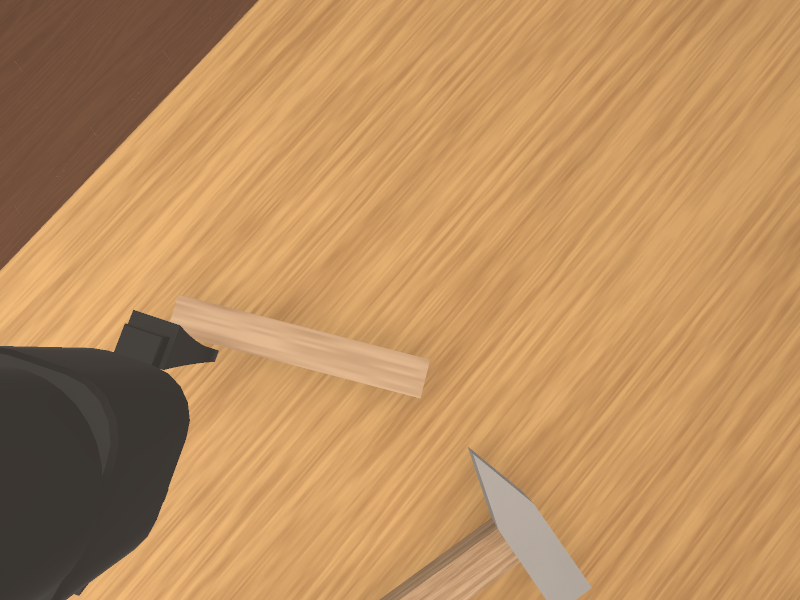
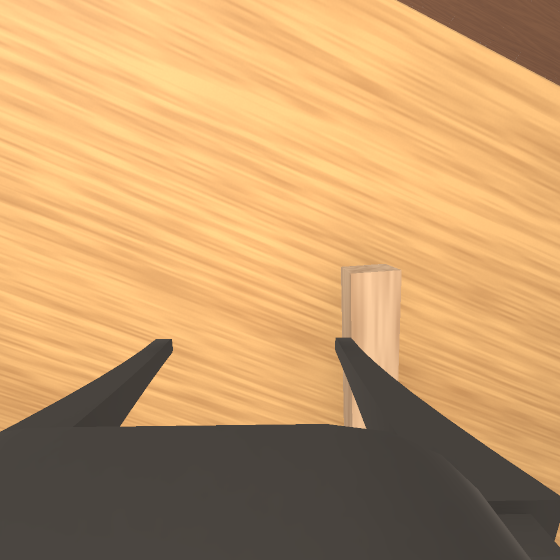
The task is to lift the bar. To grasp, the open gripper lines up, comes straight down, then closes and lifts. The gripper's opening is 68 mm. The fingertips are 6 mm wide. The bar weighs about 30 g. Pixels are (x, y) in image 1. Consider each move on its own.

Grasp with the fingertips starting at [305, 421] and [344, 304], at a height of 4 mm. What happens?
It's held firmly, and lifts cleanly.

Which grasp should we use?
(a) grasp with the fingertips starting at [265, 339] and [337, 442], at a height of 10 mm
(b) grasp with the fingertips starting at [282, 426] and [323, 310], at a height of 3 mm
(b)

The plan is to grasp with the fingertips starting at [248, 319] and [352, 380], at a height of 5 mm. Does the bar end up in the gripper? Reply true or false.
false

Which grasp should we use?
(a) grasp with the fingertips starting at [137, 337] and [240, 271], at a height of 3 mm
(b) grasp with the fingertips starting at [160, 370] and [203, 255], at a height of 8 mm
(b)
